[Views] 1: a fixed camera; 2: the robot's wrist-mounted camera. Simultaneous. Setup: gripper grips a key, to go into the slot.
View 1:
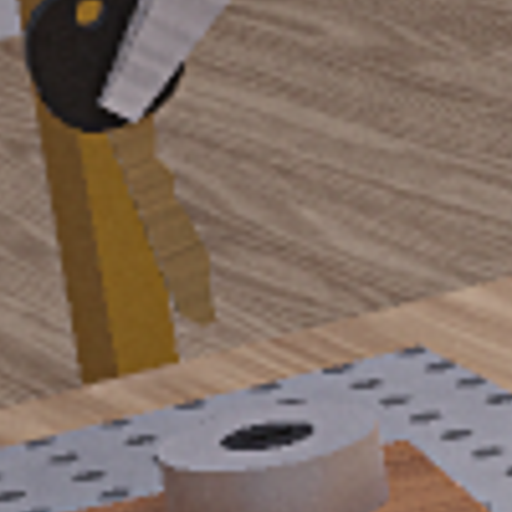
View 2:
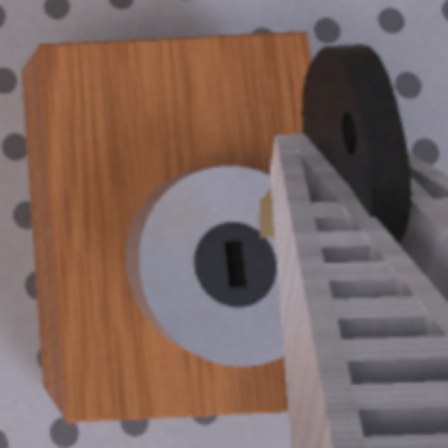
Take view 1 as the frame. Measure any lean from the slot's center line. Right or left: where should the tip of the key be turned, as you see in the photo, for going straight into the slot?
left

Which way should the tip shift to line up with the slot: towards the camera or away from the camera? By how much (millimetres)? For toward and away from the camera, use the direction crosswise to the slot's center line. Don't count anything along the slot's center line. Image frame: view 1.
1 mm away

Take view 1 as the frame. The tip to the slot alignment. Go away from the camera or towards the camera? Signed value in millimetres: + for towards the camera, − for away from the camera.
-1

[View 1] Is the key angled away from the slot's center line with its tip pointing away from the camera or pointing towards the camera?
away

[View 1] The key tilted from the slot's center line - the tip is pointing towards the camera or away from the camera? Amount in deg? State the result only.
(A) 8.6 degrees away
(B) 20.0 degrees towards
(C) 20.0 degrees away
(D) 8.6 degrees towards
A
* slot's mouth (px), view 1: (267, 436)
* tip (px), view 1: (208, 321)
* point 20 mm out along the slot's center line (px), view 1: (244, 290)
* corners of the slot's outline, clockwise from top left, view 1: (239, 439), (290, 428), (295, 433), (244, 444)
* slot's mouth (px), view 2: (235, 264)
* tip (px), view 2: (268, 229)
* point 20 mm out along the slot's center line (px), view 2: (282, 272)
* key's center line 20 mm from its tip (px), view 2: (303, 195)
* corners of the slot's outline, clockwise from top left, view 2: (223, 241), (241, 240), (246, 287), (229, 288)
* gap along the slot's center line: 17 mm
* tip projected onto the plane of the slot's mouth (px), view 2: (230, 227)
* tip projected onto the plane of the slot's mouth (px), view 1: (228, 445)
